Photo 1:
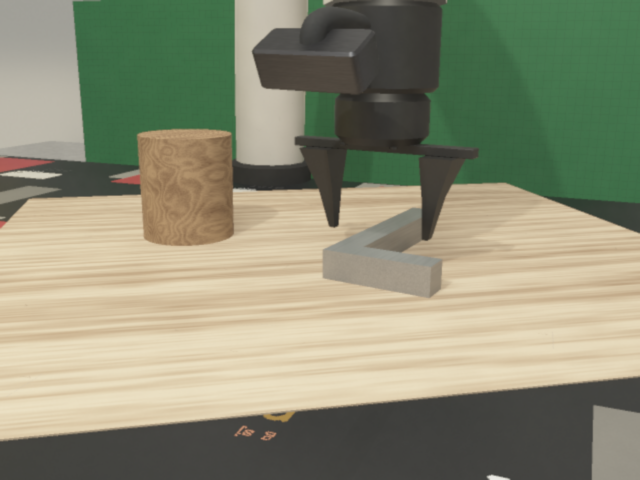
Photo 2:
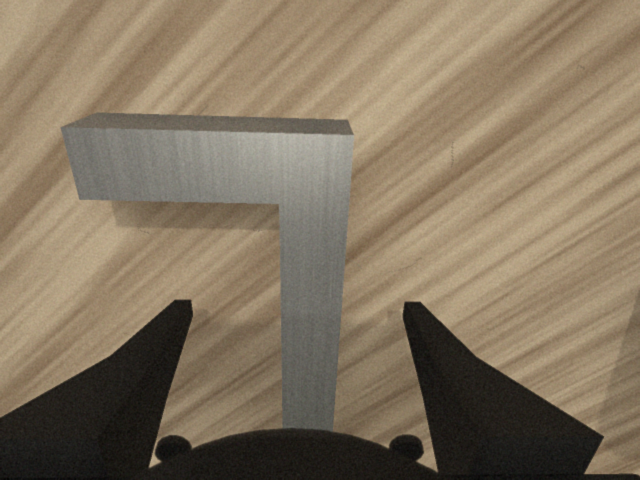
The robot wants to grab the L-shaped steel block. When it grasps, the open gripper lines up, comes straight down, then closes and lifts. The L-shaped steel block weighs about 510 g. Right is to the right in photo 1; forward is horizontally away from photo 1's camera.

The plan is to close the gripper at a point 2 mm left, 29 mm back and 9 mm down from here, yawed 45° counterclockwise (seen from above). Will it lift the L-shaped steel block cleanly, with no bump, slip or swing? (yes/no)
no
